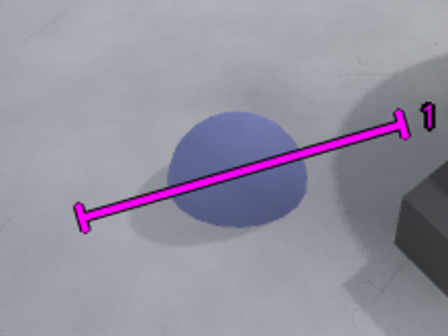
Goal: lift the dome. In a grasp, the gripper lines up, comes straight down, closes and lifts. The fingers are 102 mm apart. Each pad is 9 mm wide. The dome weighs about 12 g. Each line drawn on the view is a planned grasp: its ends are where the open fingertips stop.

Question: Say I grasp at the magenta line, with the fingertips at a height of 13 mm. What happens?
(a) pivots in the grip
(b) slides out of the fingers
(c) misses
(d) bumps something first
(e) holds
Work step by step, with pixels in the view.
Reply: Open fingertips: (81, 218) and (401, 124)
Way in: clear.
The fingers overlap it by 7 mm from their tips.
They meet a corner or a slope.
That's too steep for friction to hold.
Answer: b
